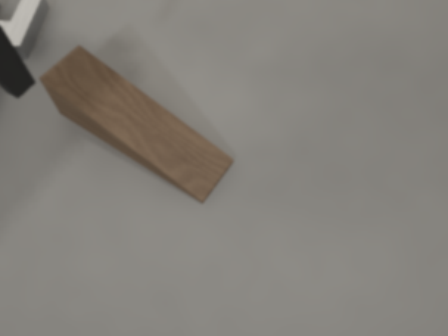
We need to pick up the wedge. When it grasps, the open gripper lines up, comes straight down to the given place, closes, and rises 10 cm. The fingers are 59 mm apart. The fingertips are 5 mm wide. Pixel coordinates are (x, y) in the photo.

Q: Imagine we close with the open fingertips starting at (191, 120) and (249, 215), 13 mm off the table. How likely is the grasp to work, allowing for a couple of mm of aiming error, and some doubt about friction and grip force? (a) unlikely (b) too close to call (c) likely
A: a
